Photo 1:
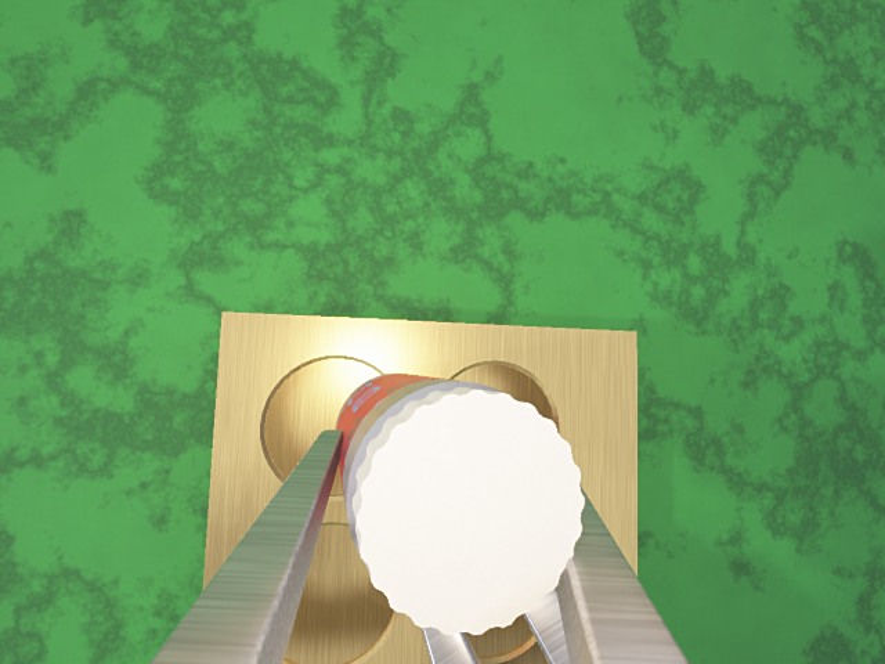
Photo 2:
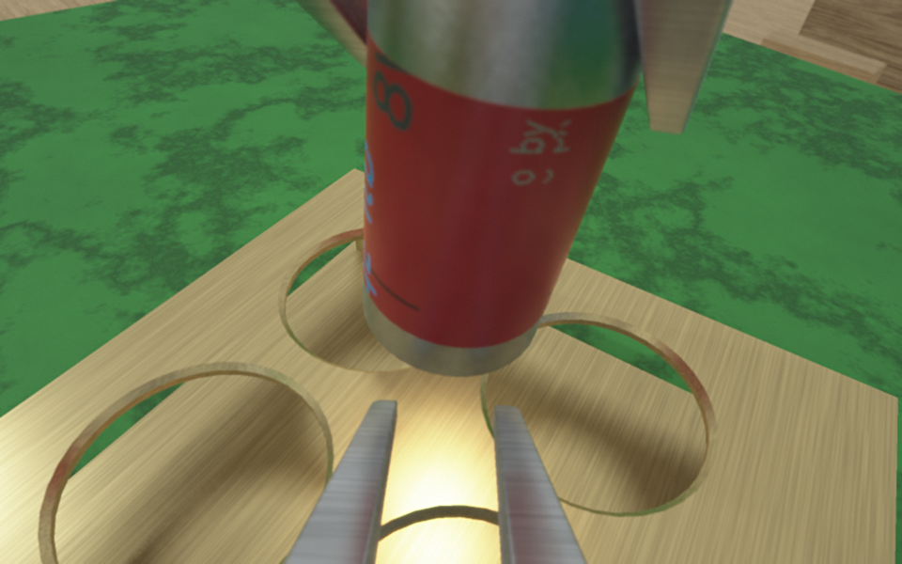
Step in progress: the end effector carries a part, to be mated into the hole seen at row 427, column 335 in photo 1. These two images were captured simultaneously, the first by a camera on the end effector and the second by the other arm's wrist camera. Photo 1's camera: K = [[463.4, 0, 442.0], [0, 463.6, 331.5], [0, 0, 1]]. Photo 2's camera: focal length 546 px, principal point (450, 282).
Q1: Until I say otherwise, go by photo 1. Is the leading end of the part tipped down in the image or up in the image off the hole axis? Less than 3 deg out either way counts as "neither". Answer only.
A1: neither
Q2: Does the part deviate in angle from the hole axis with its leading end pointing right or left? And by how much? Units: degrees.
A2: Left, 5 deg
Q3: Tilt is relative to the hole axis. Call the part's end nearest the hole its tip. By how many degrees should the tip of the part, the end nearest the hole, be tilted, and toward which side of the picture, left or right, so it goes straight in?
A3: 5° to the right
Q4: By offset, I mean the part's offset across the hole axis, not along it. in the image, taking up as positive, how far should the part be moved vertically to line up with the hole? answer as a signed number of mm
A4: +1.3 mm
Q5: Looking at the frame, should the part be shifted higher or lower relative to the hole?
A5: Higher
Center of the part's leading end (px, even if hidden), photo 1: (394, 431)
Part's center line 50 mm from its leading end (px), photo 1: (417, 453)
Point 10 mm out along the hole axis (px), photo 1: (334, 430)
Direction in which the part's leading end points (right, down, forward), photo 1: [-0.25, 0.06, 0.97]
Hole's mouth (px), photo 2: (381, 290)
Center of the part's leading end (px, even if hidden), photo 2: (451, 305)
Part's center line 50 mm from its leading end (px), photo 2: (479, 165)
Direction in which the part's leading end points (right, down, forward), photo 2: [-0.13, 0.67, 0.73]
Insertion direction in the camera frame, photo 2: [-0.06, 0.71, 0.70]
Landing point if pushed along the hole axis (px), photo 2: (449, 325)
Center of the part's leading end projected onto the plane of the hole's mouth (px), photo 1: (393, 428)
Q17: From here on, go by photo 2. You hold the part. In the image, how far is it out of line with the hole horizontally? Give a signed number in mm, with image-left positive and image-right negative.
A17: -21.3 mm
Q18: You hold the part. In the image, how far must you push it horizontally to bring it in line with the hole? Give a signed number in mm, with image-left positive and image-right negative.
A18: +21.3 mm
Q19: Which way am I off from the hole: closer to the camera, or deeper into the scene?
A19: Closer to the camera.
